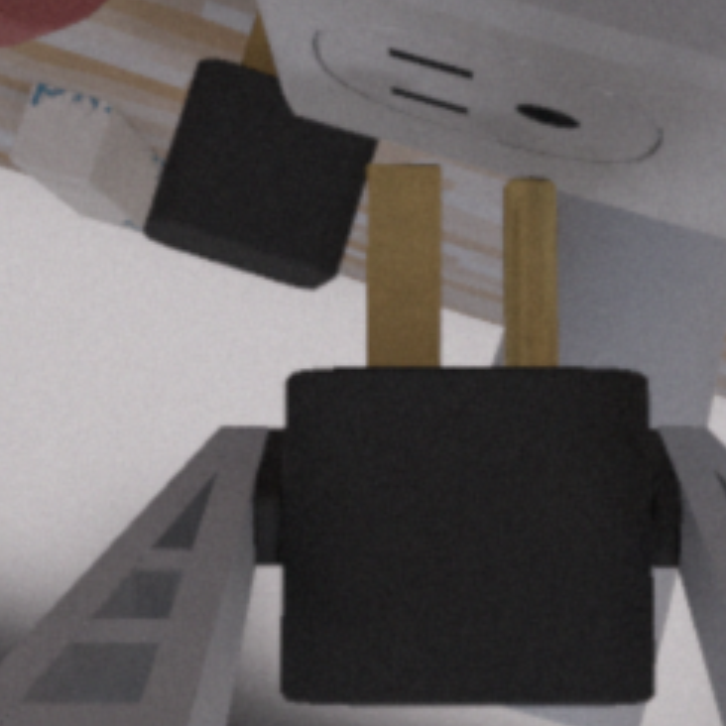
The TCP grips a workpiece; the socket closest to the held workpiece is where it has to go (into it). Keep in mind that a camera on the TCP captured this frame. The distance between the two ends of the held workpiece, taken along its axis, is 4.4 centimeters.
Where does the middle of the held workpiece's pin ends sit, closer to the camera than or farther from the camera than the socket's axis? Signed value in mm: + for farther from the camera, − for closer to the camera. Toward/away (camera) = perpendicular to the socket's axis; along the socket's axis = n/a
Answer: -1

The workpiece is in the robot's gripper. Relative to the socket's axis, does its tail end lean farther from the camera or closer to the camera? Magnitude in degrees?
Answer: Closer, 2°

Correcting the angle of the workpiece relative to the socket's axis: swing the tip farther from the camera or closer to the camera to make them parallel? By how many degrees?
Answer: Closer, 2°

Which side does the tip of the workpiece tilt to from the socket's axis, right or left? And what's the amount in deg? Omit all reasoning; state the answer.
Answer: Left, 16°

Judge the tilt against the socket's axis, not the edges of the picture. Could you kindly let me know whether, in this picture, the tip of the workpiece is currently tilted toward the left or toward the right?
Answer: The tip is tilted toward the left.

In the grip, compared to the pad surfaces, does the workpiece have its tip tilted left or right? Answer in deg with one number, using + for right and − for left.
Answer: 0
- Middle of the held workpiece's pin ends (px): (463, 180)
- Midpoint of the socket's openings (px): (484, 98)
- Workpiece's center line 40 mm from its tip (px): (464, 645)
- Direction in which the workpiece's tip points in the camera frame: [0.00, -0.98, 0.19]
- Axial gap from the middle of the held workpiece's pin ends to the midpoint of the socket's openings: 8 mm
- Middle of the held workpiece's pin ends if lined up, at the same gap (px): (460, 181)
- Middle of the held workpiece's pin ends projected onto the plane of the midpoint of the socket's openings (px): (488, 97)
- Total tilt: 16°
